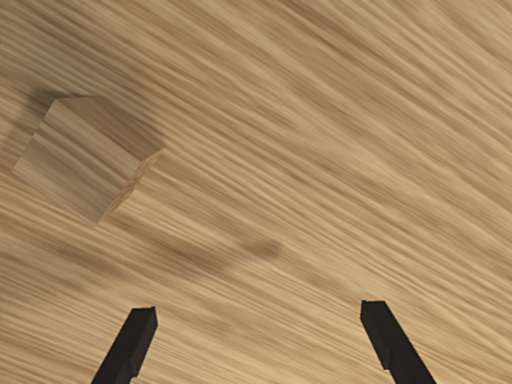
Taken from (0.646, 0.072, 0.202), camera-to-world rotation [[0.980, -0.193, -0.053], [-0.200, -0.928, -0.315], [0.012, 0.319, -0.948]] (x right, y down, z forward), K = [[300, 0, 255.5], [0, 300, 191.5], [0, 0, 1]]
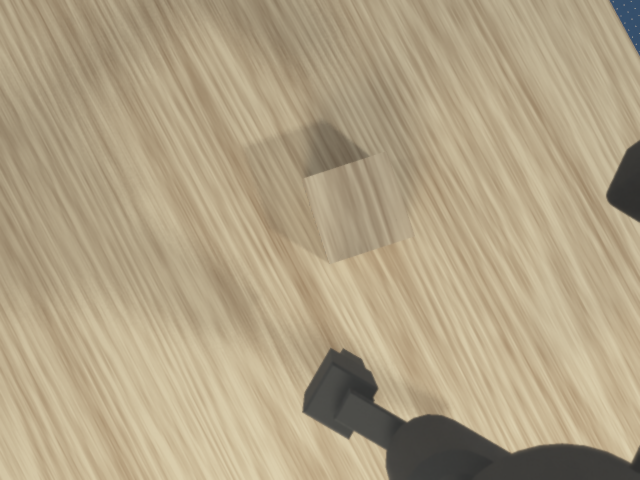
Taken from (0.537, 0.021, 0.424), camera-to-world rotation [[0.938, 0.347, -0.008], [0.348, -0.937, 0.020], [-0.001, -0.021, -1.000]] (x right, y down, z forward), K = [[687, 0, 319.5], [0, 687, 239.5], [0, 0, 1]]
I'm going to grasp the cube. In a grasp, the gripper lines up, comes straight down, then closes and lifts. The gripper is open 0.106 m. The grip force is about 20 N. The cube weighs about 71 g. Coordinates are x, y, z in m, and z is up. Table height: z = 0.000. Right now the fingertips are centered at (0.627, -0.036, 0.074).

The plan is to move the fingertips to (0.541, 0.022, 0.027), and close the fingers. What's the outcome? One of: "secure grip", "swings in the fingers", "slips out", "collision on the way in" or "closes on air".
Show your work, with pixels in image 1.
Open fingertips: (20, 211) and (189, 206)
Their height above the table: 0.027 m
Way in: clear.
The fingers overlap it by 0.022 m from their tips.
They meet a corner or a slope.
That's too steep for friction to hold.
Answer: slips out

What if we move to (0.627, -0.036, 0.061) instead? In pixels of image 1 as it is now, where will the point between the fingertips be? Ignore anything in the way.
(258, 295)

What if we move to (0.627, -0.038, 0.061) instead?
(259, 299)

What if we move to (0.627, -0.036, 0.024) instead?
(257, 260)

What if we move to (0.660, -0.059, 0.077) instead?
(327, 339)

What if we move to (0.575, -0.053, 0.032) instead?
(188, 302)

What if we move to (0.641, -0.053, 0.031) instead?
(283, 283)

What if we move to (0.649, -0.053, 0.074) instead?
(305, 330)

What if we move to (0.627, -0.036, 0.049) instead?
(257, 283)
